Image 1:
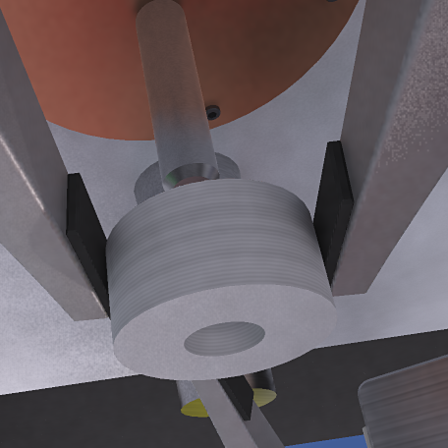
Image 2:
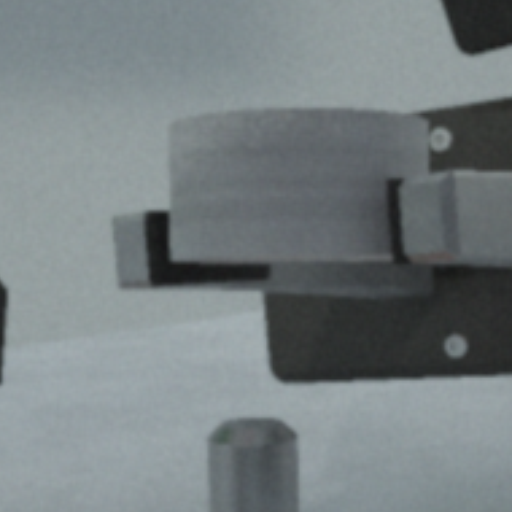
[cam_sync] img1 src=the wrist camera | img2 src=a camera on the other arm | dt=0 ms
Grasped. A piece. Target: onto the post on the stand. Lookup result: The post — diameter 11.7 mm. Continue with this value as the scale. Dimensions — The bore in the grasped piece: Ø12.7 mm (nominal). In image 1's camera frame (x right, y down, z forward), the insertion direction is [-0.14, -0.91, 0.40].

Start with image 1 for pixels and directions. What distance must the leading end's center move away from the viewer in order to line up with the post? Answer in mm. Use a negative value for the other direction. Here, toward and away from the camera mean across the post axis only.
+12.5
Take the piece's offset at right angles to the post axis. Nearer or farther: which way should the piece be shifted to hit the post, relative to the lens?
Farther
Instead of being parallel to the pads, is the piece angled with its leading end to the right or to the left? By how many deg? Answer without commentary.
left, 4 degrees
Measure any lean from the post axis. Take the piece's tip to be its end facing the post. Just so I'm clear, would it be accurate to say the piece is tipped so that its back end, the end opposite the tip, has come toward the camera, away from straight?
Yes
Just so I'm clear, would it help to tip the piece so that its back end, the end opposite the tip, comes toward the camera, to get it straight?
No
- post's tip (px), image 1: (192, 188)
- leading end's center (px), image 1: (208, 244)
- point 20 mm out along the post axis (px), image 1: (209, 276)
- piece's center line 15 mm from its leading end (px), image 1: (221, 324)
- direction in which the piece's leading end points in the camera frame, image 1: [-0.10, -0.89, 0.45]
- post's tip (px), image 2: (252, 422)
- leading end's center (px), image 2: (299, 259)
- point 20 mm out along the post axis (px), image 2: (248, 265)
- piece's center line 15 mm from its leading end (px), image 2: (298, 147)
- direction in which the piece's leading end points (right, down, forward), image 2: [0.01, 1.00, 0.06]
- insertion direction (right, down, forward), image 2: [0.02, 0.99, 0.12]
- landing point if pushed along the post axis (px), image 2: (302, 407)
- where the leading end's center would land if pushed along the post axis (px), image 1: (189, 148)
